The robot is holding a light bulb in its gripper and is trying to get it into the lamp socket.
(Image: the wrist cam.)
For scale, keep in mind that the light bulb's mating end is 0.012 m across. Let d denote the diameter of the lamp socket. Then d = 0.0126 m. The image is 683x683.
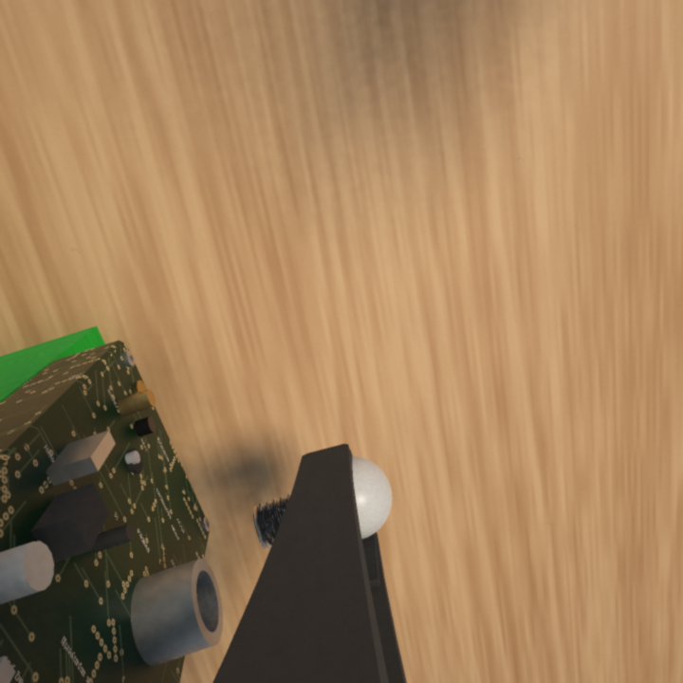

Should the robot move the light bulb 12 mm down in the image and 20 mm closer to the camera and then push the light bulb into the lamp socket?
Yes. It's already straight, so go ahead.

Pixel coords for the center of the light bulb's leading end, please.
(260, 527)

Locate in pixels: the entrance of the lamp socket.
(208, 600)

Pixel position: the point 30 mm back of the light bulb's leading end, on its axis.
(368, 491)

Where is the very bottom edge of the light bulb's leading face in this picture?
(265, 549)

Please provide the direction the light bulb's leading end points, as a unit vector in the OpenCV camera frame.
[-0.95, 0.31, -0.03]

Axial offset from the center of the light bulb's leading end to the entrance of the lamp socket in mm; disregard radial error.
10 mm

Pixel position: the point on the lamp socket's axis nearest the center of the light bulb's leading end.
(252, 585)

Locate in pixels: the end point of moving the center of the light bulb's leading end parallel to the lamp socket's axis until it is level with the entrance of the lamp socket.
(222, 539)

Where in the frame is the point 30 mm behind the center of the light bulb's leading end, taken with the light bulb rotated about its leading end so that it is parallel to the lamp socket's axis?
(368, 491)
